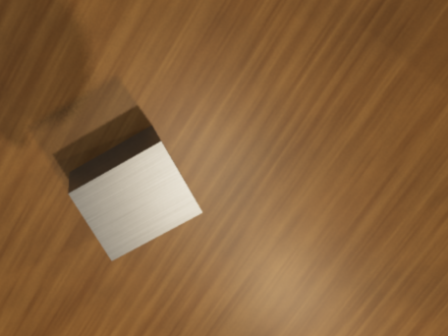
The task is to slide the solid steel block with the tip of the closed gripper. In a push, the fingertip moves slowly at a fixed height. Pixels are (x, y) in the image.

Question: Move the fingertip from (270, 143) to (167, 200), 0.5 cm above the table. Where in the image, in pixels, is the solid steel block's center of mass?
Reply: (132, 191)

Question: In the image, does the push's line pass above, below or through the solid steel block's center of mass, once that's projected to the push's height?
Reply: Below it

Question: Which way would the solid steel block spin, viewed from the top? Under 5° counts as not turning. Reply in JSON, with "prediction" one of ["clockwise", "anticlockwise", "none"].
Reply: {"prediction": "clockwise"}
